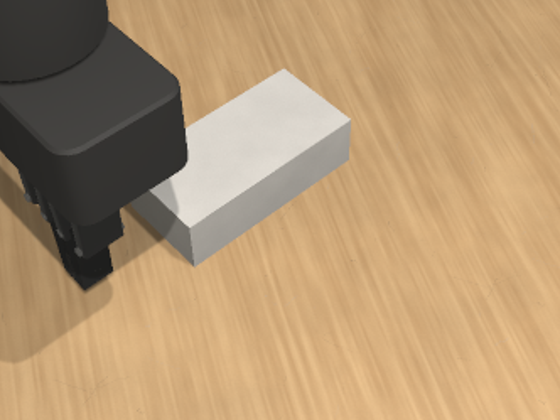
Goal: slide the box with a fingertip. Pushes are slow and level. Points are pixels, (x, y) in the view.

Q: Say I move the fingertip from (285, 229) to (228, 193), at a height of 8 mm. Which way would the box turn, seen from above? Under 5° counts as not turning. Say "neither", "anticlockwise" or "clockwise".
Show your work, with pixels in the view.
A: In the view, it goes mostly left.
The center of mass is at (241, 162). Projected to the push's height, it's at (242, 173).
The push's line passes below the center of mass.
Pushing left, below the center of mass, turns it clockwise.
Answer: clockwise
